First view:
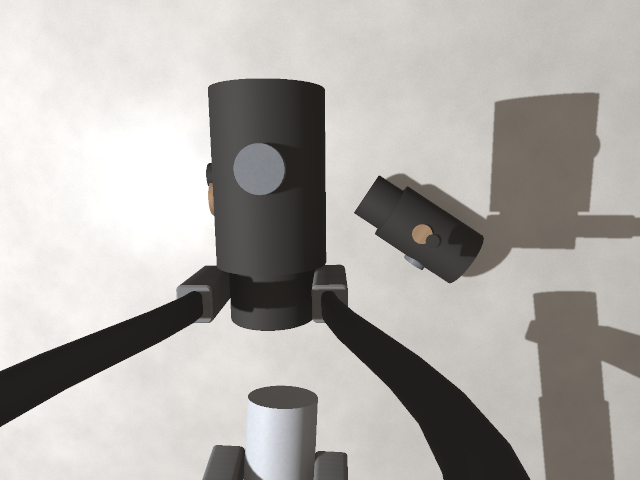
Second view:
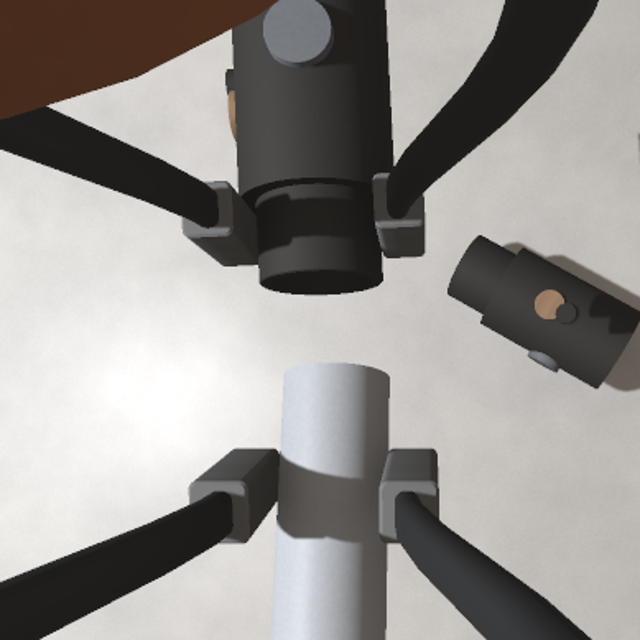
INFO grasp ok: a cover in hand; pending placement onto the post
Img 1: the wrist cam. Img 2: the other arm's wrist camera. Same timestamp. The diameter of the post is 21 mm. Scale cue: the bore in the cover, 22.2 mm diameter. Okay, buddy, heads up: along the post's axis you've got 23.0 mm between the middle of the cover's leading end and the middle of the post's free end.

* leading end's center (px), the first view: (273, 315)
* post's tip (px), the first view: (283, 396)
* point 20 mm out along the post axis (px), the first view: (286, 329)
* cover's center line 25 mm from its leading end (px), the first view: (271, 238)
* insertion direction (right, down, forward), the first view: [-0.05, 1.00, -0.03]
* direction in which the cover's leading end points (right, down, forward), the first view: [0.01, 0.99, 0.16]
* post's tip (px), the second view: (337, 377)
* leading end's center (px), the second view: (322, 283)
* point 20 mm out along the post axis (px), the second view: (340, 284)
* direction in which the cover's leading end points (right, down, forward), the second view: [0.05, 1.00, -0.05]
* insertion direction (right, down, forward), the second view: [0.00, 0.97, -0.24]
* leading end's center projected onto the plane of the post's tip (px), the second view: (318, 385)
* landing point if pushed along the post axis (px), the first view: (270, 388)
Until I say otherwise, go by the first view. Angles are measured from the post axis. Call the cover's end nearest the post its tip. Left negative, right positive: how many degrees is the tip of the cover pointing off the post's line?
4°
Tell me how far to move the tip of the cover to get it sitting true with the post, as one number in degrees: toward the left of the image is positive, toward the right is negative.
4°
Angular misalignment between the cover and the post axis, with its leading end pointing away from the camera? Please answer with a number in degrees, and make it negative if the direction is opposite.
11
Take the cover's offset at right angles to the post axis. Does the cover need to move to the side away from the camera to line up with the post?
No
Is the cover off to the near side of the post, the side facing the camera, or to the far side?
far
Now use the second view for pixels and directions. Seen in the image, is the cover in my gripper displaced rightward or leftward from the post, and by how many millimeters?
Leftward, 4 mm
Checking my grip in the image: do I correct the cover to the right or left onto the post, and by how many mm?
Right, 4 mm
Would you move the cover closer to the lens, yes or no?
Yes
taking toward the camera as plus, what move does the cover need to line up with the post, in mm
+7 mm
